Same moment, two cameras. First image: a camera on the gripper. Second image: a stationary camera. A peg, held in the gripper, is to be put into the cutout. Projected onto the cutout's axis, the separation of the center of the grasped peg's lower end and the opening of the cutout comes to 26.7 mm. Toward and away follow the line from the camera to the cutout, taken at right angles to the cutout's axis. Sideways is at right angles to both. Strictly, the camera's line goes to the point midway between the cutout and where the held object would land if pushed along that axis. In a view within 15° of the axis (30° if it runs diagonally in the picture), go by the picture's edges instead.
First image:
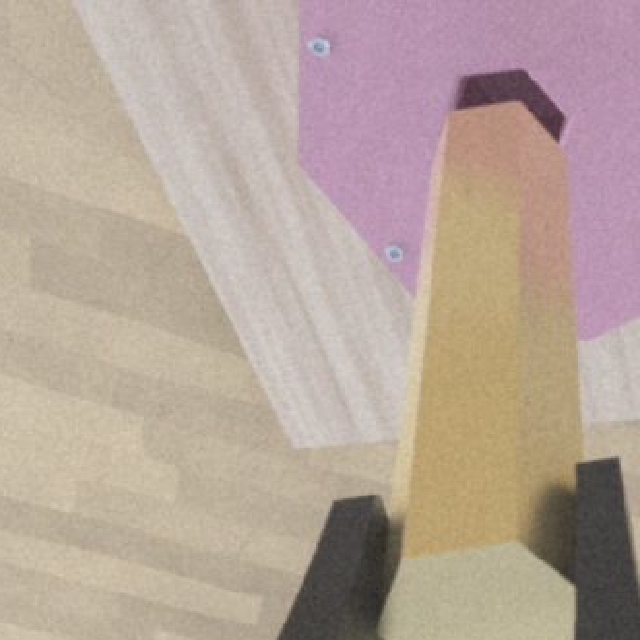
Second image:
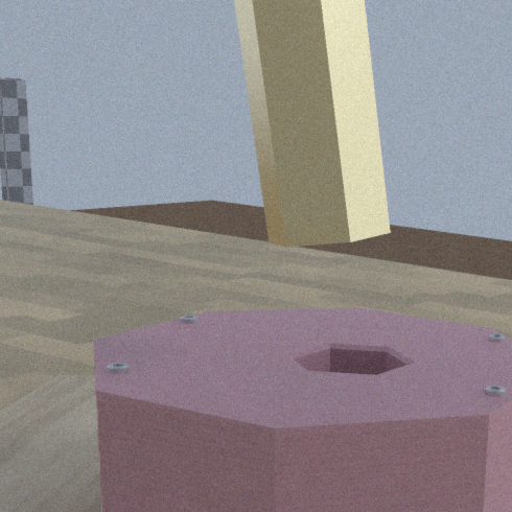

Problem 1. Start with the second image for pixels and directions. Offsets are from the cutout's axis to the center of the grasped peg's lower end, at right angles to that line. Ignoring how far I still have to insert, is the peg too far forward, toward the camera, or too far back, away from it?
It's too far forward.
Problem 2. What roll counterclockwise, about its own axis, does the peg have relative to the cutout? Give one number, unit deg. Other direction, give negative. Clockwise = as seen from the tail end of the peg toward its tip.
-1.5
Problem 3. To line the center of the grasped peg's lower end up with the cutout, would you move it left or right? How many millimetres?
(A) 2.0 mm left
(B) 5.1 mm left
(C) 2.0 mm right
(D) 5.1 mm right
D
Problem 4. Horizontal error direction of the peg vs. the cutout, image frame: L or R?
L
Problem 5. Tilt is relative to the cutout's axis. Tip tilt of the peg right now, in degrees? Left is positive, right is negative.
-8.2°
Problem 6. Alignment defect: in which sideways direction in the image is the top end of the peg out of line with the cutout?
Left
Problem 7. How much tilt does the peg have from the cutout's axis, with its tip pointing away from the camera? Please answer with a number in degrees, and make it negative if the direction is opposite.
-1.6
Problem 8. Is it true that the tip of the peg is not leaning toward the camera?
No
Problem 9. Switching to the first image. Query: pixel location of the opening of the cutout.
[505, 128]
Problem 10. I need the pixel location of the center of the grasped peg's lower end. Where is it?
[498, 163]
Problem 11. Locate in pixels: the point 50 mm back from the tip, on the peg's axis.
[493, 313]
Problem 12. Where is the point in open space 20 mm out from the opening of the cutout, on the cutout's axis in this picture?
[489, 176]
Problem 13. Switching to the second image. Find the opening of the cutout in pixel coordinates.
[351, 358]
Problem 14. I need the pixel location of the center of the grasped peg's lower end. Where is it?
[329, 237]
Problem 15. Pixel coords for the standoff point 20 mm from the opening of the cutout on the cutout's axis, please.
[353, 267]
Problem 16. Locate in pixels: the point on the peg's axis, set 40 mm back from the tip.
[303, 32]
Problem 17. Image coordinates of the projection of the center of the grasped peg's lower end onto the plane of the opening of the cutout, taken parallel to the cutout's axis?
[327, 363]
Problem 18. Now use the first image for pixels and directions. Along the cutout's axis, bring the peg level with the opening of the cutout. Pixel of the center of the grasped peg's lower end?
[519, 100]
